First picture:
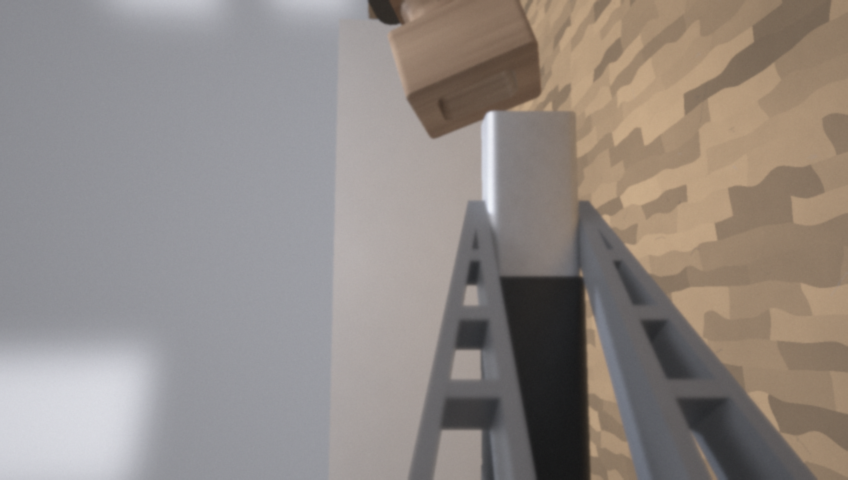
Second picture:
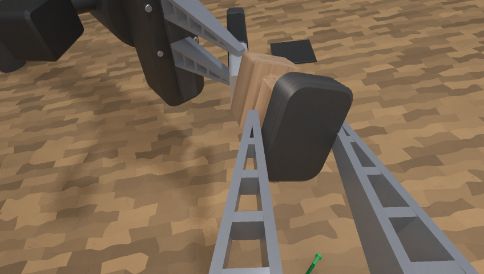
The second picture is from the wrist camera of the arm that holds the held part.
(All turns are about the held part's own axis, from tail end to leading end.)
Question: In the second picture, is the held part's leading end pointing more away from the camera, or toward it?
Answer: away
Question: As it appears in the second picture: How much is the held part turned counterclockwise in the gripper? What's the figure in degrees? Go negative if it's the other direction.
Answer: -12
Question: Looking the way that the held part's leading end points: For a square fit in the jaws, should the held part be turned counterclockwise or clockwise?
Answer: counterclockwise
